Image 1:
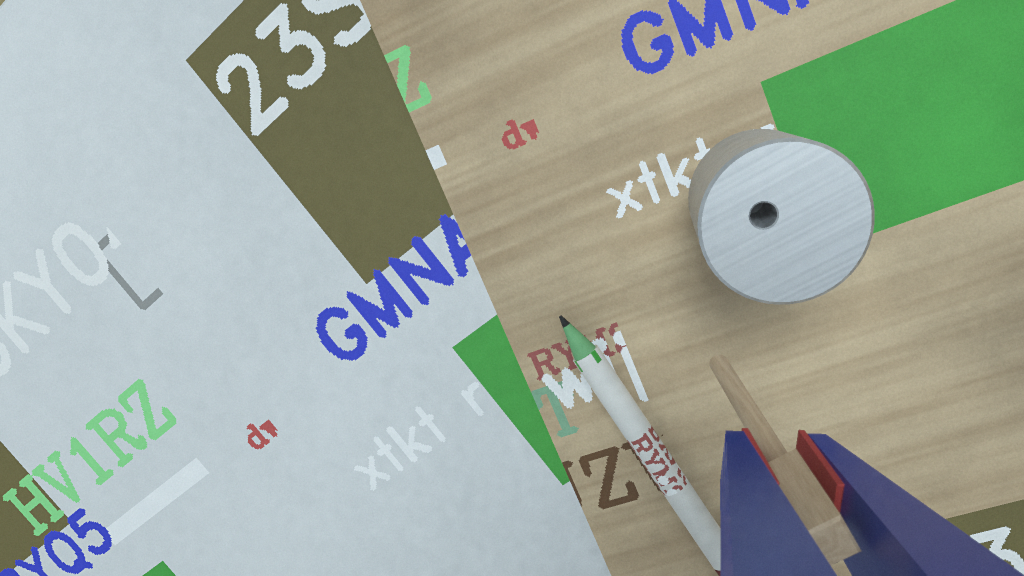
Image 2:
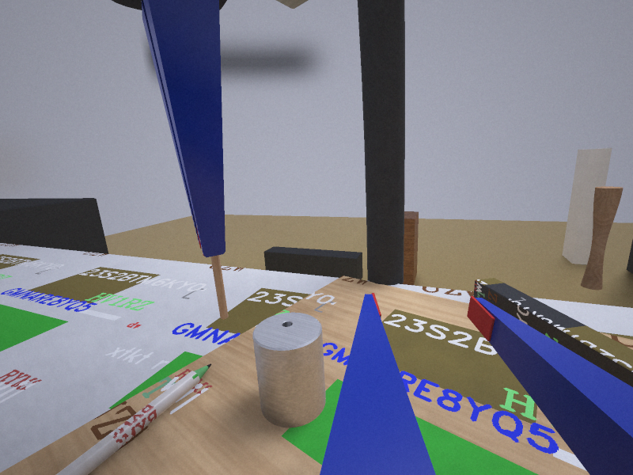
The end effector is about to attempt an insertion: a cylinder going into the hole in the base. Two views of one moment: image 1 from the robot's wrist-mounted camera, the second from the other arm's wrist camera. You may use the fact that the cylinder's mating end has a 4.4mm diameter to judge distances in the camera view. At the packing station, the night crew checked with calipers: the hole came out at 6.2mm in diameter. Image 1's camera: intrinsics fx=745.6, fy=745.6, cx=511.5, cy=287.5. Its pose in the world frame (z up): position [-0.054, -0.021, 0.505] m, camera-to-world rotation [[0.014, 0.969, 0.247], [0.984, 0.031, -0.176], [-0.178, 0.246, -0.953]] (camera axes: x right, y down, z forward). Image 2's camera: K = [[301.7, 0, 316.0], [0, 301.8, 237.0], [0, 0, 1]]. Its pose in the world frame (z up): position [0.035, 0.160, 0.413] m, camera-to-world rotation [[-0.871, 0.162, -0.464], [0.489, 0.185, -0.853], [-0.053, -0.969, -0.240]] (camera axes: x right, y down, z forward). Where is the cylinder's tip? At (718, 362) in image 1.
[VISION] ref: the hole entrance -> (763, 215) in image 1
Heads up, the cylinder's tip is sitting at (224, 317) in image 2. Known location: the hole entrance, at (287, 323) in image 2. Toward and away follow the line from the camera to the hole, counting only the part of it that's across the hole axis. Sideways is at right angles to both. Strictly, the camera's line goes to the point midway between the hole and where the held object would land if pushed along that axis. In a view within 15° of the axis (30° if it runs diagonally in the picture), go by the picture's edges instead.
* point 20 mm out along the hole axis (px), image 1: (777, 229)
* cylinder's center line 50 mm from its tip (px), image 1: (783, 470)
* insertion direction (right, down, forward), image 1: [0.18, -0.25, 0.95]
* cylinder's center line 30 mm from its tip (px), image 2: (217, 270)
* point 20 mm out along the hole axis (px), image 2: (284, 293)
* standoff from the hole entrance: 10.6 mm
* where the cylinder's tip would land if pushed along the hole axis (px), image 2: (226, 333)
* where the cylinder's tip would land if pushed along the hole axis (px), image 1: (714, 348)

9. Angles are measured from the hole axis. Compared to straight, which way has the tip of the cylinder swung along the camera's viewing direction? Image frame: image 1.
Toward the camera

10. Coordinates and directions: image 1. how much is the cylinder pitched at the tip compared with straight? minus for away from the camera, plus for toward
+5.4°

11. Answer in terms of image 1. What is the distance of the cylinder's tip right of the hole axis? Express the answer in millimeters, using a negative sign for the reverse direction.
-23.7

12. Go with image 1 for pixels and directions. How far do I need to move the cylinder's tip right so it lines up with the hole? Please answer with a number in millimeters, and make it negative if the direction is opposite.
23.7

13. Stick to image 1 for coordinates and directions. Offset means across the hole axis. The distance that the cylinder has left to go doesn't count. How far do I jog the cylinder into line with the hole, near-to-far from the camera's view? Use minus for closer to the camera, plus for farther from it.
-26.0 mm

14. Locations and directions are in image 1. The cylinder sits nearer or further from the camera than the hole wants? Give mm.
Further, 26.0 mm.

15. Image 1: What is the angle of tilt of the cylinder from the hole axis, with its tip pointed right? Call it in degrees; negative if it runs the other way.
-6.4

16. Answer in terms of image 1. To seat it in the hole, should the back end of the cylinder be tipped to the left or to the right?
left

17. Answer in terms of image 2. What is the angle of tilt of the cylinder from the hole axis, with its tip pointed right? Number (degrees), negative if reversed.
-0.3
